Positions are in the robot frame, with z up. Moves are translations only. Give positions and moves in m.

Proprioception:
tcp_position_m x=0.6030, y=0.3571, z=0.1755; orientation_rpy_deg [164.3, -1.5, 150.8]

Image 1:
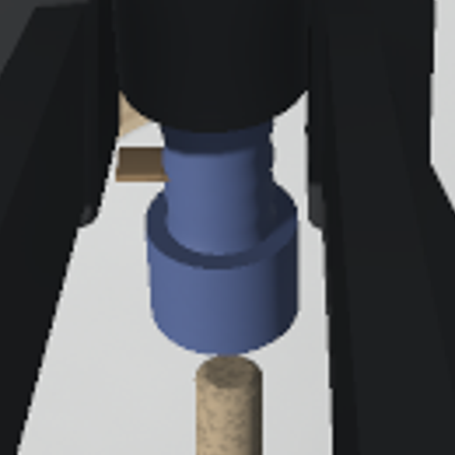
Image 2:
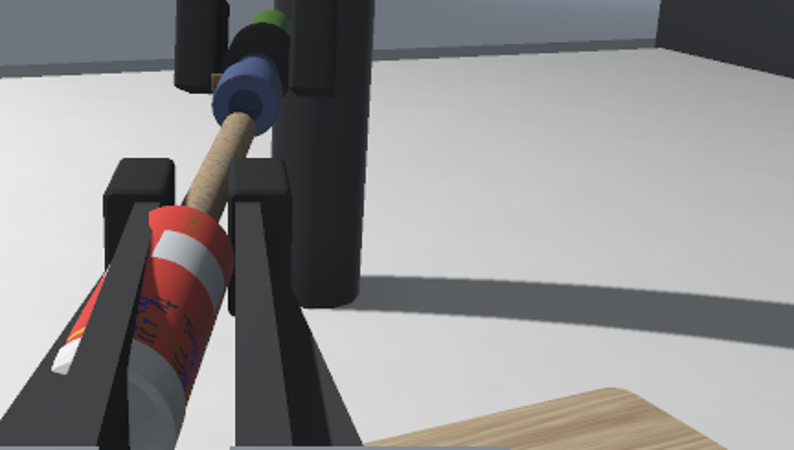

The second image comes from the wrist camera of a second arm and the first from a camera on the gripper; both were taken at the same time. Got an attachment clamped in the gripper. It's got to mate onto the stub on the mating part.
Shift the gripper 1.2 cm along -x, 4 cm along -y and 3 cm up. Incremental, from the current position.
x=-0.0120, y=-0.0400, z=0.0300
